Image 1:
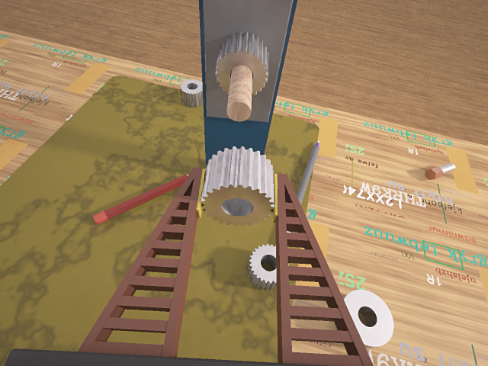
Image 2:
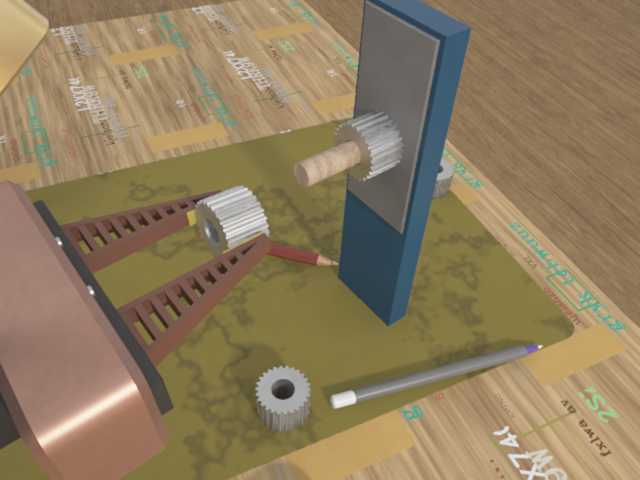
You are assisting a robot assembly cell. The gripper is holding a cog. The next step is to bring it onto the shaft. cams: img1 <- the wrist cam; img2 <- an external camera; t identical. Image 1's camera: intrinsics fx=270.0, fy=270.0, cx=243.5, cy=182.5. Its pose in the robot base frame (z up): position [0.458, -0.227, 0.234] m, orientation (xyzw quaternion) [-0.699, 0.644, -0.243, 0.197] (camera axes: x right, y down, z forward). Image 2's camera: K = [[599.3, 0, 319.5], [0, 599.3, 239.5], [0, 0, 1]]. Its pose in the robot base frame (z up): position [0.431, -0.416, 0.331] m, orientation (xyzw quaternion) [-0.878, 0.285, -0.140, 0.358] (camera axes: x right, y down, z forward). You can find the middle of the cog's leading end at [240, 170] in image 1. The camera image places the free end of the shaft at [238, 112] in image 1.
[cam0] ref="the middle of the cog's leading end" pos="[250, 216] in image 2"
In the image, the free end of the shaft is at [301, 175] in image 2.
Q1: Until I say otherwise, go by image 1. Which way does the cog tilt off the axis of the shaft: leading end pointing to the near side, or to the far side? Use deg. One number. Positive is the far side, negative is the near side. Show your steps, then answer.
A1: If it were straight, the cog would be seen about 51° from end-on
It's seen about 48° from end-on
Its back end leans 51 - 48 = 3° to the near side, so its leading end points to the far side
Final answer: 3
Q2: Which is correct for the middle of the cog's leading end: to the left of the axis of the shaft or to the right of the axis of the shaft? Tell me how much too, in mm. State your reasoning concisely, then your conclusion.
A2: Leading end at [240, 170], shaft at [238, 112]
Gap along the axis ≈ 32.4 mm
Pushed straight on, it lands at [242, 125]
Its miss has a component of 5.0 px right
Scale that way ≈ 1.84 px/mm
Offset = 5.0 / 1.84 = 2.7 mm
Final answer: Right, 2.7 mm
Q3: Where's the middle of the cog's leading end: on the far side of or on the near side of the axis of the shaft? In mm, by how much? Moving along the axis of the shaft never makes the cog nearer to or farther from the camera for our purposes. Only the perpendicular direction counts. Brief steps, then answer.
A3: Image 1: leading end at [240, 170], shaft at [238, 112]
Image 2: leading end at [250, 216], shaft at [301, 175]
Let g be the gap along the axis, d the offset away from image 1's camera, and s the offset to the right in image 1
s ≈ 2.7 mm
In image 1 it looks 27.4 mm out along the axis: 0.63 g + 0.78 d - 0.01 s = 27.4
In image 2 it looks 30.6 mm out along the axis: 0.88 g + 0.33 d - 0.34 s = 30.6
Solving: g = 32.5 mm, d = 8.9 mm
Final answer: Far side, 8.9 mm
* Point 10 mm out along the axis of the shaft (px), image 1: [237, 124]
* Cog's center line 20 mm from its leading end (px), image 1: [237, 204]
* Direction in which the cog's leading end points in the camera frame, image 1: [0.04, -0.77, 0.63]
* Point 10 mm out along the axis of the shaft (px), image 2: [285, 182]
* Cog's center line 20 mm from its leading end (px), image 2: [214, 231]
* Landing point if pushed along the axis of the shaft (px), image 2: [304, 192]
